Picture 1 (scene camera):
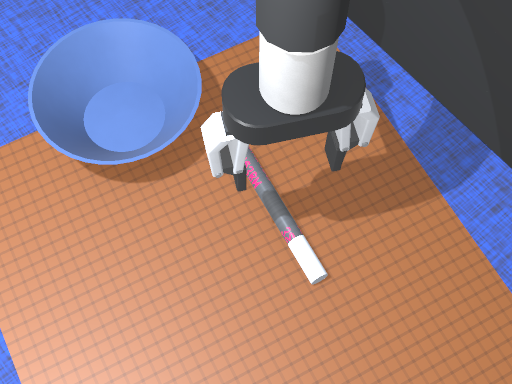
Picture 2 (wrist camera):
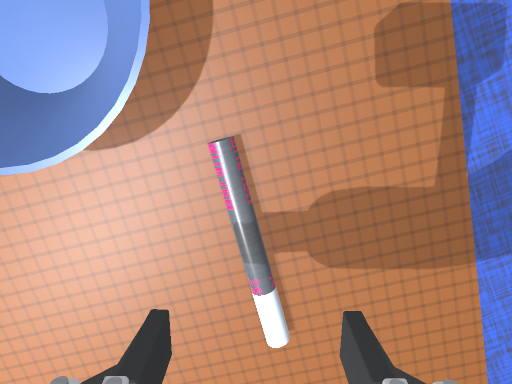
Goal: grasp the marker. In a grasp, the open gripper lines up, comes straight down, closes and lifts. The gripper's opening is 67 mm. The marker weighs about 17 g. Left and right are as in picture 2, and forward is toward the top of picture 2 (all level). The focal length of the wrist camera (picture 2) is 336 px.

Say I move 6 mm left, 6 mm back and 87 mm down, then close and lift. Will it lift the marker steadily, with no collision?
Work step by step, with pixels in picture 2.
Open fingertips: (196, 252) and (299, 253)
Their height above the table: 4 mm
Way in: clear.
The fingers overlap it by 12 mm from their tips.
Width at the pads: 19 mm
Once gripped, the pads press on it head-on.
Weight: about 17 g
Center of mass: (252, 248), 5 mm horizontally from the middle of where it's gripped
The pads can hold that.
Answer: Yes

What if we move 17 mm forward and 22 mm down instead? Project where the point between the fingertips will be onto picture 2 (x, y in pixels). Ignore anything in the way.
(256, 267)

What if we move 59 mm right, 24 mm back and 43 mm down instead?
(366, 319)

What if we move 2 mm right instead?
(260, 333)
